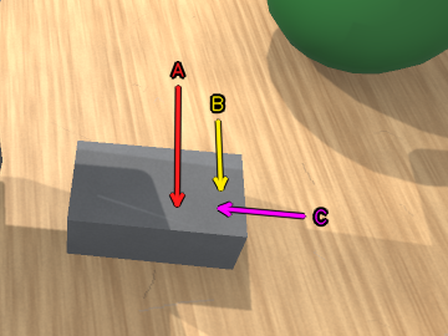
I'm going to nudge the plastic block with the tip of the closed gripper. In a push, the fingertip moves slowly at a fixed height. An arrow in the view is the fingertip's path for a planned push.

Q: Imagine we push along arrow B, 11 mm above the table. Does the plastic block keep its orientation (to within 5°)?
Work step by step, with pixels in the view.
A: The push goes from [218, 121] to [220, 188].
In the view, it goes mostly down.
The center of mass is at [154, 204].
The push's line passes right of the center of mass.
Pushing down, right of the center of mass, turns it clockwise.
Answer: No
